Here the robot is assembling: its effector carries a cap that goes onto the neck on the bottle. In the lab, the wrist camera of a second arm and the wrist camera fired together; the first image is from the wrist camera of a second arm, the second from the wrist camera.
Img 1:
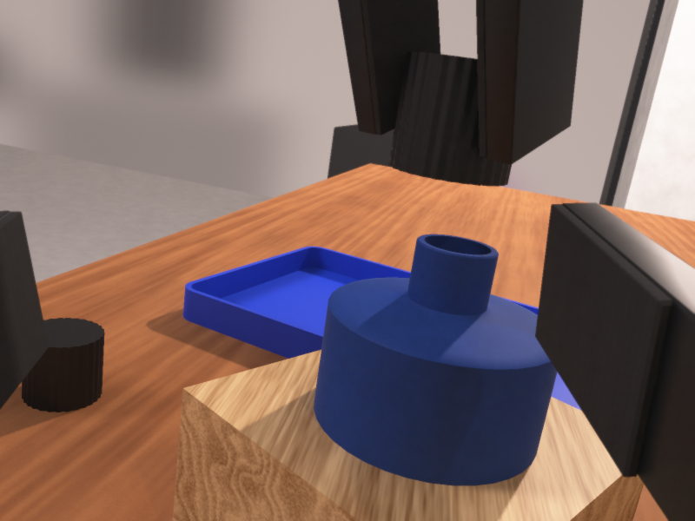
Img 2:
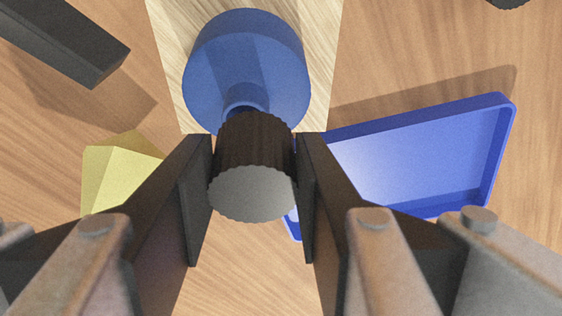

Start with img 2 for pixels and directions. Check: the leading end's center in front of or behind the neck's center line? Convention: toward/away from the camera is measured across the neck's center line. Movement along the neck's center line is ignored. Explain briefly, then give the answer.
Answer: Img 2: leading end at (255, 142), neck at (245, 121)
Img 1: leading end at (447, 173), neck at (457, 244)
Let g be the gap along the axis, d the offset away from img 2's camera, and s the offset to the right in img 2
s ≈ 3.7 mm
In img 2 it looks 6.3 mm out along the axis: 0.61 g + 0.79 d - 0.02 s = 6.3
In img 1 it looks 14.1 mm out along the axis: 0.98 g + 0.17 d + 0.14 s = 14.1
Solving: g = 14.4 mm, d = -3.0 mm
So: in front
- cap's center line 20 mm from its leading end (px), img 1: (465, 74)
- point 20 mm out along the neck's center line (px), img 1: (475, 151)
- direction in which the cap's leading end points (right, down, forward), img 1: [-0.14, 0.95, 0.27]
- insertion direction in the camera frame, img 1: [-0.14, 0.95, 0.27]
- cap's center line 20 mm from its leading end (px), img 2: (253, 189)
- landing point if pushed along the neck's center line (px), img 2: (256, 115)
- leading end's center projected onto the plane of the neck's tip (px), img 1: (435, 240)
